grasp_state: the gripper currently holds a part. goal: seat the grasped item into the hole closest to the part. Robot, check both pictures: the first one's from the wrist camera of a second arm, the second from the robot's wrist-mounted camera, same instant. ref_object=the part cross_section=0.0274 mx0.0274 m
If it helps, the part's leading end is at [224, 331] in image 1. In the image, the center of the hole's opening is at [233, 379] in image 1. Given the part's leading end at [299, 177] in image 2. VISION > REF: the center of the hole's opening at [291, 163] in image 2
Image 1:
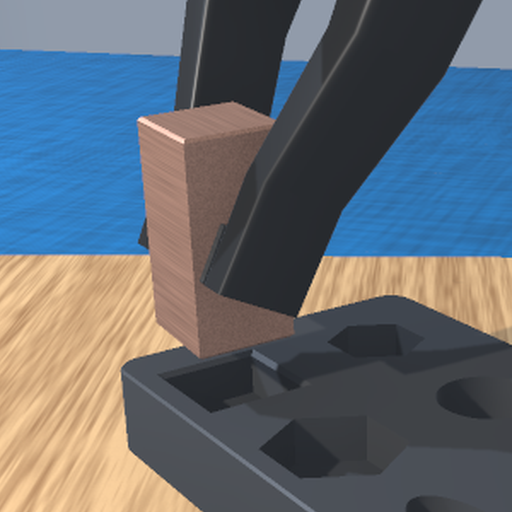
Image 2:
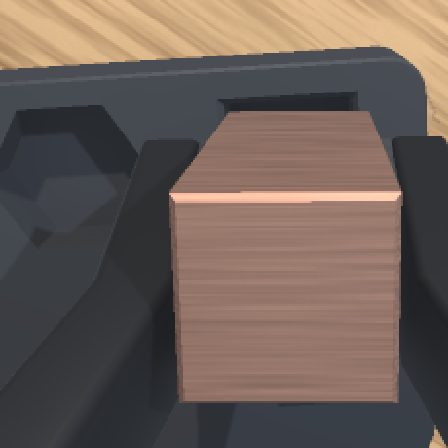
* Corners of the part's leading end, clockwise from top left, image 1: [160, 325], [244, 305], [289, 336], [201, 359]
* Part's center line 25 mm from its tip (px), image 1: [218, 242]
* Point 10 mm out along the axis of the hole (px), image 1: [231, 345]
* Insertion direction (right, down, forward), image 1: [0.03, 0.90, 0.43]
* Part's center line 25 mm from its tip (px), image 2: [295, 218]
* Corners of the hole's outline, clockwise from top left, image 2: [222, 105], [352, 97], [358, 219], [233, 227]
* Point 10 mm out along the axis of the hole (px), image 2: [291, 177]
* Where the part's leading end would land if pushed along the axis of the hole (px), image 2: [299, 159]
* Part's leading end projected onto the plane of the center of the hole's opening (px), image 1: [227, 378]

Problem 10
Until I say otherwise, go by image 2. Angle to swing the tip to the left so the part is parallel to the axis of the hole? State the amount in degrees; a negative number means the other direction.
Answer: +2

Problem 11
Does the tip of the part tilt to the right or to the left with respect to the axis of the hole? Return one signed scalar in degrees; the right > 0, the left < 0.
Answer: +2

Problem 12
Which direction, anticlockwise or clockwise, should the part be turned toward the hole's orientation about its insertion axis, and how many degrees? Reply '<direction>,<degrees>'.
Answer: anticlockwise,3

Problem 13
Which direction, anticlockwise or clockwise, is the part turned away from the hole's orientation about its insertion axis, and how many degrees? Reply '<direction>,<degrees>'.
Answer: clockwise,3

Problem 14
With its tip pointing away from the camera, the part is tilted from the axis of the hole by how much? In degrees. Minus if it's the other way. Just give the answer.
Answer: +1

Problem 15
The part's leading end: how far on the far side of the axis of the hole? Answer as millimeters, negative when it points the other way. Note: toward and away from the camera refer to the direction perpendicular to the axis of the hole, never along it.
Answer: -1

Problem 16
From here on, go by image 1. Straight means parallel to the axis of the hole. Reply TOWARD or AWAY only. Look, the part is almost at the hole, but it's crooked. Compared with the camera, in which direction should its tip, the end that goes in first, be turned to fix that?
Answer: TOWARD

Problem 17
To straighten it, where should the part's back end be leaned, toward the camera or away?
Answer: It should be leaned away from the camera.

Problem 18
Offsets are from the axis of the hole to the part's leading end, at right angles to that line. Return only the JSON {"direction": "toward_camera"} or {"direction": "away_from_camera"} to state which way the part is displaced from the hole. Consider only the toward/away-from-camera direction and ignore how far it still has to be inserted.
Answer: {"direction": "away_from_camera"}

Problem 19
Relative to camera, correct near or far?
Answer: Near

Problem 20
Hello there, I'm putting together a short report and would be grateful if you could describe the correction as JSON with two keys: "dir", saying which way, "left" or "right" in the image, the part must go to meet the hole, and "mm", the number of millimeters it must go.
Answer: {"dir": "right", "mm": 2}

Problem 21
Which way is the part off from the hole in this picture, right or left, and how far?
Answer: Left, 2 mm
